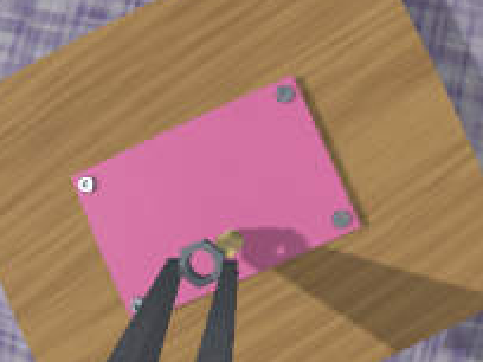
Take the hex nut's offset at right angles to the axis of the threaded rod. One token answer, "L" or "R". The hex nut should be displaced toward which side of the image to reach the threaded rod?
R

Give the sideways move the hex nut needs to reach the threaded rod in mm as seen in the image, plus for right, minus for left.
+6.1 mm

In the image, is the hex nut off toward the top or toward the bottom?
Bottom

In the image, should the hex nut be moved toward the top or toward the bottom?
Top
